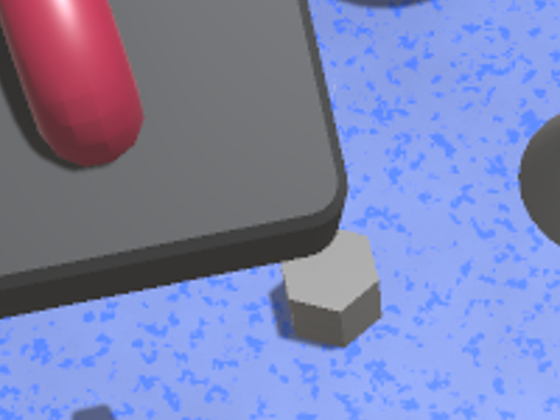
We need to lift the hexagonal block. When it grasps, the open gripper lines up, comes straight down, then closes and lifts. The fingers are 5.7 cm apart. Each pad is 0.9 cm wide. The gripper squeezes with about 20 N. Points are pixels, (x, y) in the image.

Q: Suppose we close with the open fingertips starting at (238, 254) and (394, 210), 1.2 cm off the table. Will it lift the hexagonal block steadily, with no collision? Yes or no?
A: No
